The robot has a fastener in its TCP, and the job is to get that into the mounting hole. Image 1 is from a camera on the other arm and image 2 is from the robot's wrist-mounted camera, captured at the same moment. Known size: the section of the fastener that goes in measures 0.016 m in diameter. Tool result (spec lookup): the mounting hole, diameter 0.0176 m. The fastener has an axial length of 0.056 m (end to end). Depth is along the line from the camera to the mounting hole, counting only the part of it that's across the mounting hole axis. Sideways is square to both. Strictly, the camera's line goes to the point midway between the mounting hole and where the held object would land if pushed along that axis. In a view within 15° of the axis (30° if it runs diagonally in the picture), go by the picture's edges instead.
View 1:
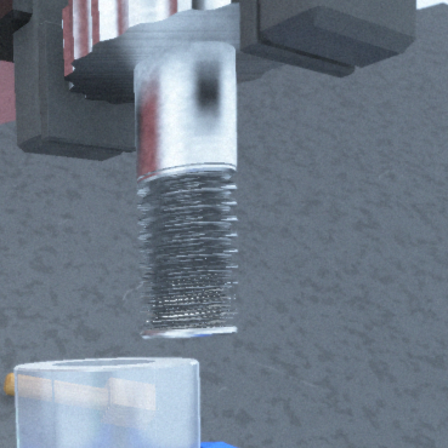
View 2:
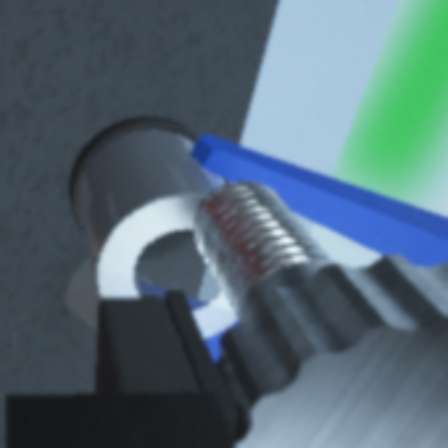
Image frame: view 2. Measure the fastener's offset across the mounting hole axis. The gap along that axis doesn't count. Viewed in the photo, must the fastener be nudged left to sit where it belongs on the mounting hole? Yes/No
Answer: Yes
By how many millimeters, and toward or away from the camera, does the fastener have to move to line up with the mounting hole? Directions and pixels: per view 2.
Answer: 6.7 mm away from the camera.
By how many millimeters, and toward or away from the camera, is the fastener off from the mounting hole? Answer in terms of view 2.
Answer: 6.7 mm toward the camera.
